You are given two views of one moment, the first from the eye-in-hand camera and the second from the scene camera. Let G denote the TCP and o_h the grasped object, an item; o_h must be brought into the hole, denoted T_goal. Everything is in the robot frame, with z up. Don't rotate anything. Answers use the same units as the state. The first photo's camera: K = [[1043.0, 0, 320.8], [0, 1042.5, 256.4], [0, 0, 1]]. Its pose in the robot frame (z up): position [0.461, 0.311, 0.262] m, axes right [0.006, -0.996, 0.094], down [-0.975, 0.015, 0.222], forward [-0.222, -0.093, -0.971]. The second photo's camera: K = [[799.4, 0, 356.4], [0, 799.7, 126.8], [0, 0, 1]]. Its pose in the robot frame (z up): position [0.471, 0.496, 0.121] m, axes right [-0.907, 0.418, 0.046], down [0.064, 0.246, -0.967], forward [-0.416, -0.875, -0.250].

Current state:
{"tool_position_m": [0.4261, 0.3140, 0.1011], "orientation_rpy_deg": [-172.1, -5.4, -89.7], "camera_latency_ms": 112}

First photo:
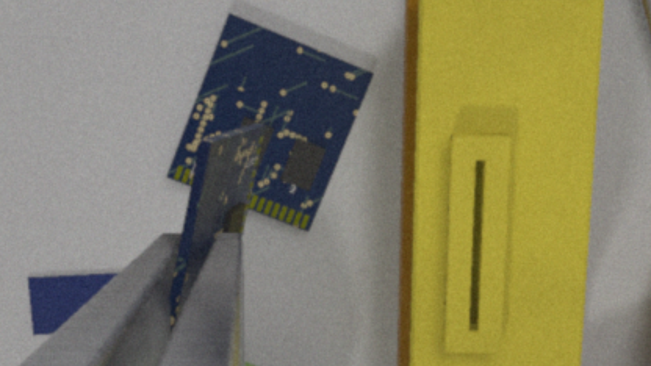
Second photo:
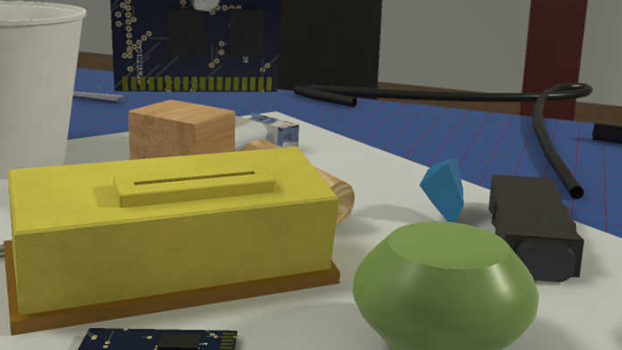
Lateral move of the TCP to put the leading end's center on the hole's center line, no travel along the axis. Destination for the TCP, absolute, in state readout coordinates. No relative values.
[0.4134, 0.2693, 0.1091]
